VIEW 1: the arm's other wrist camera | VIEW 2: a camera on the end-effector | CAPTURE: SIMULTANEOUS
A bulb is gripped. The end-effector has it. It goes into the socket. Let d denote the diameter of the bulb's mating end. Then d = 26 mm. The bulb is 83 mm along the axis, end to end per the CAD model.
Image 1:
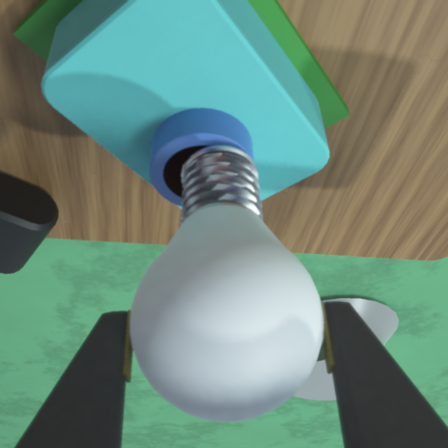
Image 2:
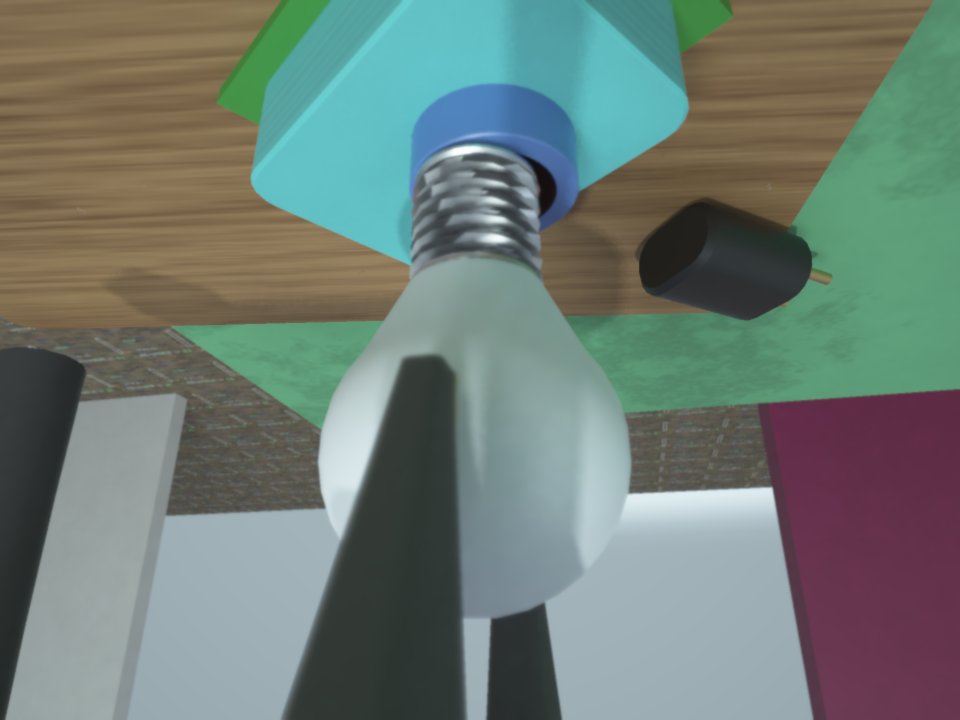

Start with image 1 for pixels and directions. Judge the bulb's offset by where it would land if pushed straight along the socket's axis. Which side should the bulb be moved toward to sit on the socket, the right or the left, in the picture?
left
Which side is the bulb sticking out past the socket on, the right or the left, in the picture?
right
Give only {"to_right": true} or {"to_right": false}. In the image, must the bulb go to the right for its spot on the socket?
{"to_right": false}
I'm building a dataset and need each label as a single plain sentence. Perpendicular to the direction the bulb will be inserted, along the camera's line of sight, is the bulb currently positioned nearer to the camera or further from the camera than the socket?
It is positioned nearer to the camera.
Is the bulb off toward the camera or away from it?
toward
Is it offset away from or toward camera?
Toward
